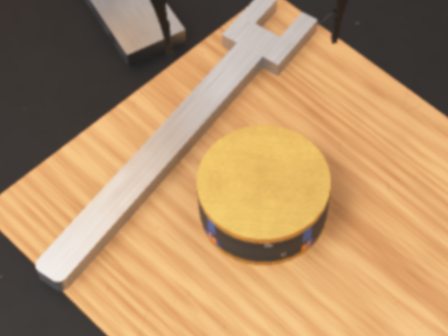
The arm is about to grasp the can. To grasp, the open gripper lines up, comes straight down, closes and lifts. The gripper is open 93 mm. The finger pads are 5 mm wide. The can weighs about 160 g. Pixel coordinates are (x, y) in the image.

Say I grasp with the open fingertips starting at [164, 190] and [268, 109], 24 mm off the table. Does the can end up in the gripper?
No.
